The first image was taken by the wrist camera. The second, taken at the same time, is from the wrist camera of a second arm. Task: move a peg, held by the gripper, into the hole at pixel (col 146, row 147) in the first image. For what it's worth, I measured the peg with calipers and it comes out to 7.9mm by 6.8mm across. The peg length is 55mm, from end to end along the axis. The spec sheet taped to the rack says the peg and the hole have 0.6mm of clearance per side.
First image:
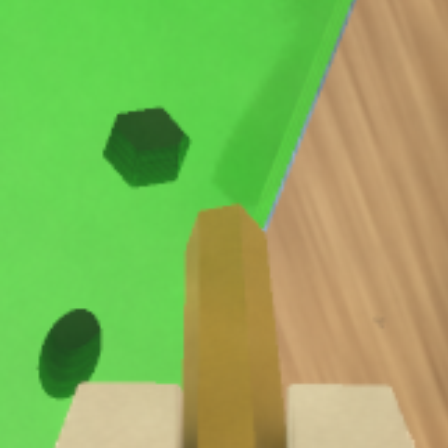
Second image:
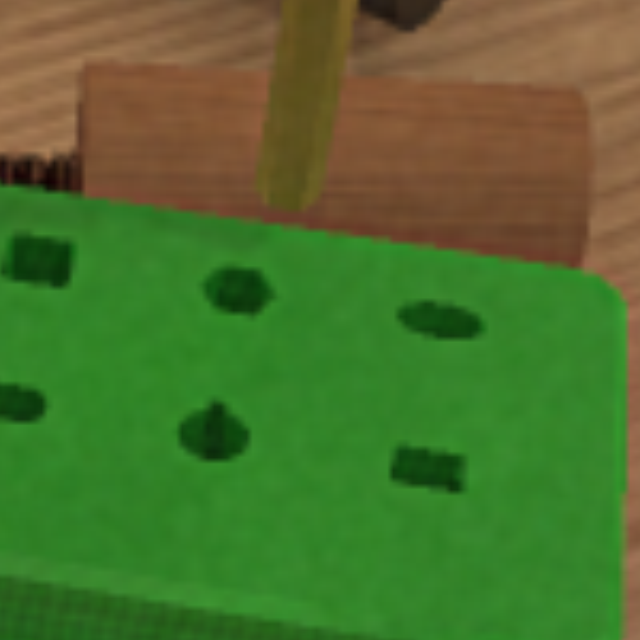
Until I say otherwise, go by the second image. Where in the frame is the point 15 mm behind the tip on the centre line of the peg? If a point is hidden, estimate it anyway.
[305, 87]
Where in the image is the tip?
[287, 190]
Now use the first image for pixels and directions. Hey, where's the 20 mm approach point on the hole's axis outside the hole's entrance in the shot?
[135, 214]
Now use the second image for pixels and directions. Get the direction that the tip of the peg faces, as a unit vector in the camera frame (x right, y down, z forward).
[-0.02, 0.67, 0.74]
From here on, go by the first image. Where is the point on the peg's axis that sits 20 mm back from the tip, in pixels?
[229, 324]
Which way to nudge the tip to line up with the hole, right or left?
Left
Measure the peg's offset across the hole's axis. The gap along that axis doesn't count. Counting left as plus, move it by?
9 mm
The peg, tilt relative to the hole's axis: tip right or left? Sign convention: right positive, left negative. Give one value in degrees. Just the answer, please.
-1
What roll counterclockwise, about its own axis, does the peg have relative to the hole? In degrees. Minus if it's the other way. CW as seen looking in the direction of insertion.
1
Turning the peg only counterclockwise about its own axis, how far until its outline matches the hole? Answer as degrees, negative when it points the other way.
-1
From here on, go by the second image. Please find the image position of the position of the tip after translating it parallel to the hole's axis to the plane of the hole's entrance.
[279, 239]
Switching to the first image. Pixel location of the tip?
[225, 240]
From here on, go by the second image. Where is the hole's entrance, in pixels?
[238, 290]
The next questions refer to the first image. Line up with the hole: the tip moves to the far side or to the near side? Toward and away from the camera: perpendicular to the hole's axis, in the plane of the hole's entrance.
Near side
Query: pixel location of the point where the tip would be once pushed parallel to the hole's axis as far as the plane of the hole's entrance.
[225, 213]
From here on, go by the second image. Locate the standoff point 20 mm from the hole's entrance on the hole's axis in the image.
[259, 157]
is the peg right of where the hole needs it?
yes
